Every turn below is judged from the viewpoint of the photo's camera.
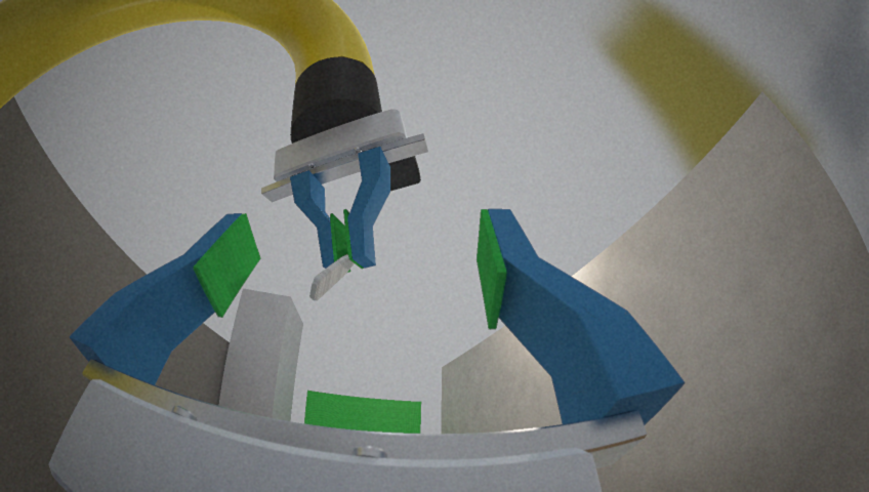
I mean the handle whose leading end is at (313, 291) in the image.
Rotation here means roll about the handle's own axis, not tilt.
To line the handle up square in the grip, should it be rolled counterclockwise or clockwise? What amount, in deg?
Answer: counterclockwise, 32°

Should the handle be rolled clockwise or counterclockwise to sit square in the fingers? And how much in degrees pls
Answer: counterclockwise, 32°

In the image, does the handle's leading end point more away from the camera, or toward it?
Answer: toward
